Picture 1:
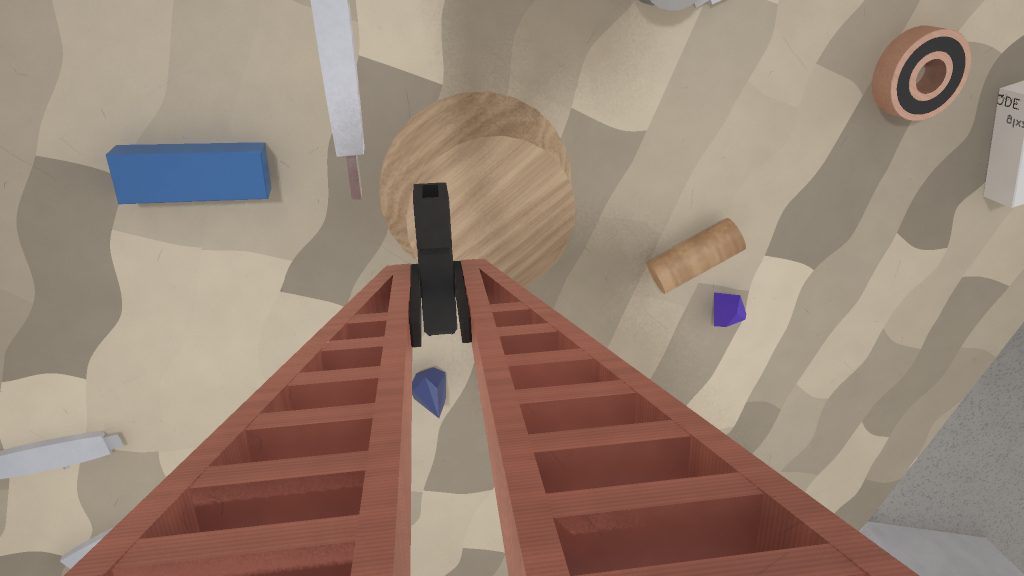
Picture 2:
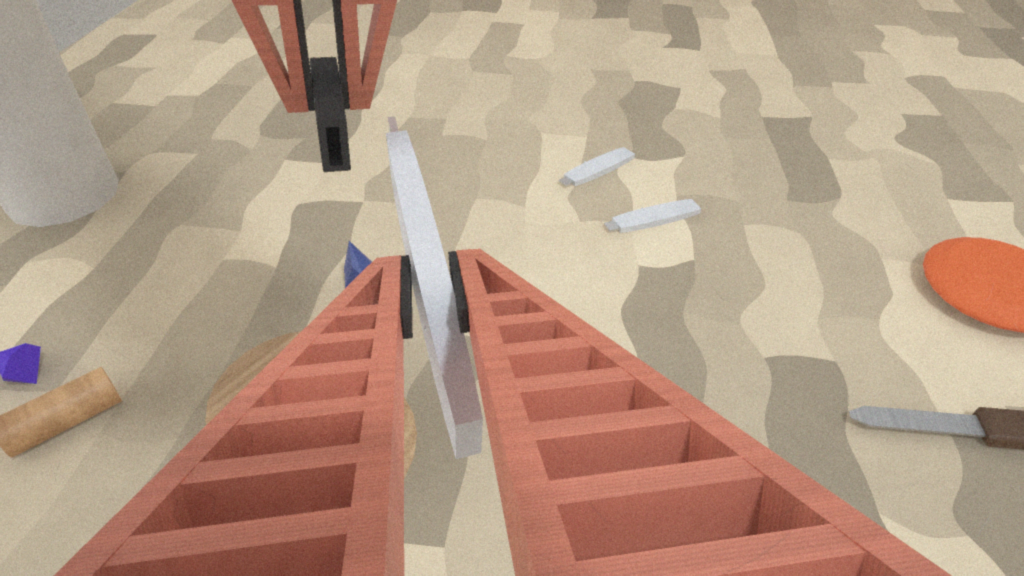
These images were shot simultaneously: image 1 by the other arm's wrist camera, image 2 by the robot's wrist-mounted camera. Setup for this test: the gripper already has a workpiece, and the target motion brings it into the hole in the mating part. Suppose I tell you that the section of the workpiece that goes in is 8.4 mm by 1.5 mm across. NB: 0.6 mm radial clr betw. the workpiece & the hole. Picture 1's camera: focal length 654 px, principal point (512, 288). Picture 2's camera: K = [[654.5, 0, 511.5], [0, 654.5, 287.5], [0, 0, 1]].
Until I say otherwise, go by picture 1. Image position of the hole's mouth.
(430, 190)
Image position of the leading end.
(357, 196)
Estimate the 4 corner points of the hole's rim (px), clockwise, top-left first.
(422, 185), (437, 184), (439, 196), (422, 197)
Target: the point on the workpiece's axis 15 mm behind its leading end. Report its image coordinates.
(344, 99)
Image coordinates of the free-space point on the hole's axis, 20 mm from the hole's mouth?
(420, 64)
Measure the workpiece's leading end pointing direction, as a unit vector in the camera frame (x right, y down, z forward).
[0.06, 0.95, 0.30]
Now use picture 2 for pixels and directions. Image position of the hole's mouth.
(334, 146)
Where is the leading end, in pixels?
(392, 132)
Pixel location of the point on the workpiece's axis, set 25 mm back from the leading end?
(415, 223)
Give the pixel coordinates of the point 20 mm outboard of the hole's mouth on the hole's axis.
(343, 214)
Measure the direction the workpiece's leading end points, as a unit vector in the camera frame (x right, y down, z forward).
[-0.26, -0.79, 0.55]
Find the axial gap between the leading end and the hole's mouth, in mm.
0.4 mm
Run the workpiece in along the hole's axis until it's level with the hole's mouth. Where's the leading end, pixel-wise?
(392, 131)
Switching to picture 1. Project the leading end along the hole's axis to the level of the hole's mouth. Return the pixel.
(357, 199)
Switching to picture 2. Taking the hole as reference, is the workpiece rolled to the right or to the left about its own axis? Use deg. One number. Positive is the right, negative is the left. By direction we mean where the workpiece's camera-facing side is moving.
-4
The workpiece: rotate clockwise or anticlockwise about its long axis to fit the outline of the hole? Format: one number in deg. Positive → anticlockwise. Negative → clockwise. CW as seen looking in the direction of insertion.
-4
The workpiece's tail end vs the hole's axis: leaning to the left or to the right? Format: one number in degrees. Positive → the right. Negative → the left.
1
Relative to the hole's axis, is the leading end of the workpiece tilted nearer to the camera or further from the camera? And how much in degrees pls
nearer, 4°
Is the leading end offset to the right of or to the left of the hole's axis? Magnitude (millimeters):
right, 11.9 mm
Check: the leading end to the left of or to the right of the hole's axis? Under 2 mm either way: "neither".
right
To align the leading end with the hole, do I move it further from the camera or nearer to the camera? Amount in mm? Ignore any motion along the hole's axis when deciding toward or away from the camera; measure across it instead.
further, 1.9 mm
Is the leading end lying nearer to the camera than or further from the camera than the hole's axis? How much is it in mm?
nearer, 1.9 mm
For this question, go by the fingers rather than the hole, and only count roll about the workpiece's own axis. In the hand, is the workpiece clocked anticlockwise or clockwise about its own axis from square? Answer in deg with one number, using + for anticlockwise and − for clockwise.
-1
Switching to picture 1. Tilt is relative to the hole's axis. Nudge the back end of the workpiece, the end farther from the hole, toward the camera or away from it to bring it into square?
Toward the camera
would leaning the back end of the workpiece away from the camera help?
no
